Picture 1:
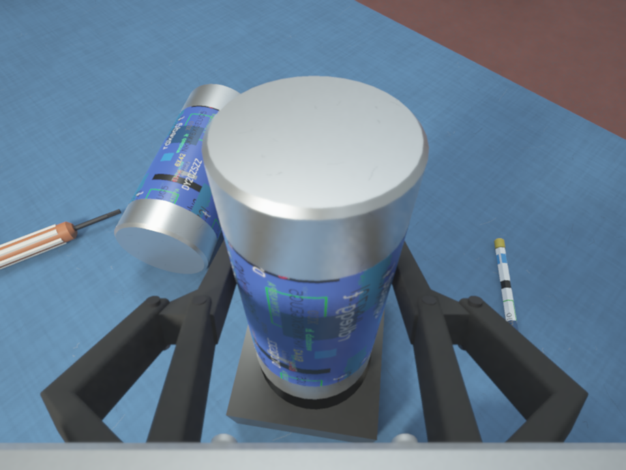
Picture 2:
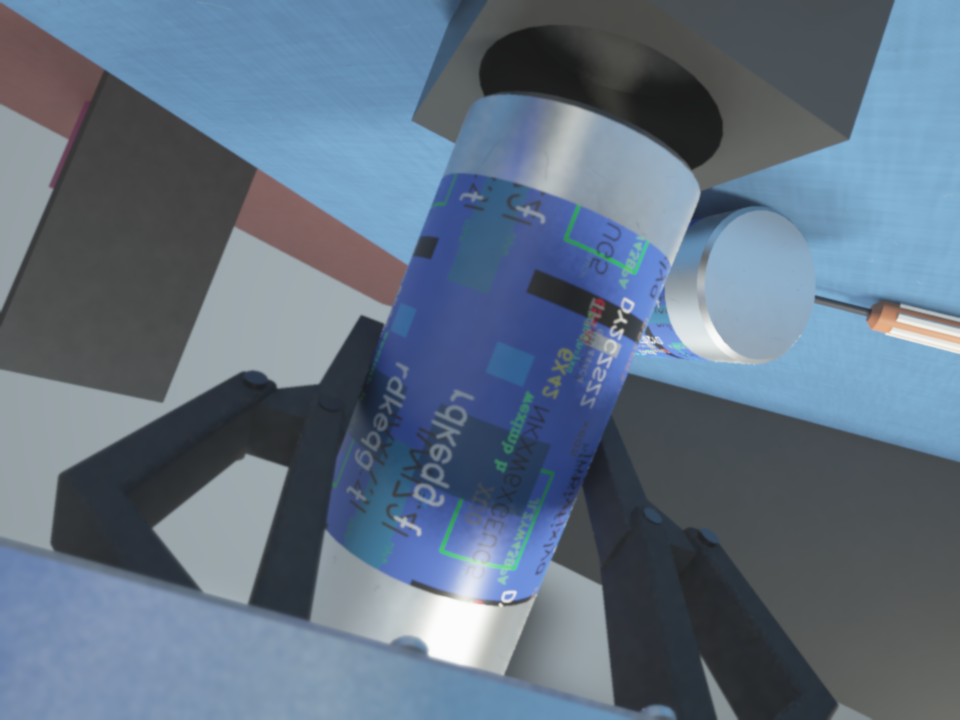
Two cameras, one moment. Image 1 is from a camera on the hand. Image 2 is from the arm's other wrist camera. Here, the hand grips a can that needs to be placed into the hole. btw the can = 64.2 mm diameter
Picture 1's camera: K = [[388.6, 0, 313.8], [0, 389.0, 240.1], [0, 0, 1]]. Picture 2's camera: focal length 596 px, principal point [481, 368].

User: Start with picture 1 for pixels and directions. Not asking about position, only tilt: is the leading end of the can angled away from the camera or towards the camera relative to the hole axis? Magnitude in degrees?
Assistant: 7 deg towards
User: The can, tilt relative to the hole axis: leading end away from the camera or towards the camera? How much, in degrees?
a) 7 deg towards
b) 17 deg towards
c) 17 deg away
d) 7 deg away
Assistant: a
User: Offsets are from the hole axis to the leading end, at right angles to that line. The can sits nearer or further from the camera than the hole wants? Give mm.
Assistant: Further, 1.4 mm.
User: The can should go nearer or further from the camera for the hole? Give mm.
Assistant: Nearer, 1.4 mm.
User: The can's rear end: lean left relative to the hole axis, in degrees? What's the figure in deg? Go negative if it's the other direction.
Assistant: 0
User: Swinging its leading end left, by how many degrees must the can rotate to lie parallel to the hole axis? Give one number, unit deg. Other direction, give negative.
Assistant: 0
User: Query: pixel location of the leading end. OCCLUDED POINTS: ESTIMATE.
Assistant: [313, 341]
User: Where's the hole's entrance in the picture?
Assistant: [314, 348]
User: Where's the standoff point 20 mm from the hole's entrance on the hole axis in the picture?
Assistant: [315, 338]
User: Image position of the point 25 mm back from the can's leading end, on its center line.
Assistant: [313, 320]
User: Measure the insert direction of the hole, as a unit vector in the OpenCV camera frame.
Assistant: [0.00, 0.52, 0.85]
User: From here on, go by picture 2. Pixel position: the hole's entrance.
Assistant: [595, 114]
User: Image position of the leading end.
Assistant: [583, 154]
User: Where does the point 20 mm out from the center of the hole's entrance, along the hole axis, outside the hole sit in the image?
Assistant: [570, 184]
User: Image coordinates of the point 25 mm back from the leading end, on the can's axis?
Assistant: [547, 242]
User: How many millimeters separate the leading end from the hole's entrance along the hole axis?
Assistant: 10.4 mm
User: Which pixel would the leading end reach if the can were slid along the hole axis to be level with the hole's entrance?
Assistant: [595, 118]
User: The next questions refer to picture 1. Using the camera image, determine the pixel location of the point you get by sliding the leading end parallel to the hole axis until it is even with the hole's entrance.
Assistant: [313, 346]
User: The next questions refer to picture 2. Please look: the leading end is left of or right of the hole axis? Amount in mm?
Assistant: 0.4 mm right
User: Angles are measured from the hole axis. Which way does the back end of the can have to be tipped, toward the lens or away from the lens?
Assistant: Toward the lens
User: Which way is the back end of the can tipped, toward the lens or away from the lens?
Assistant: Away from the lens
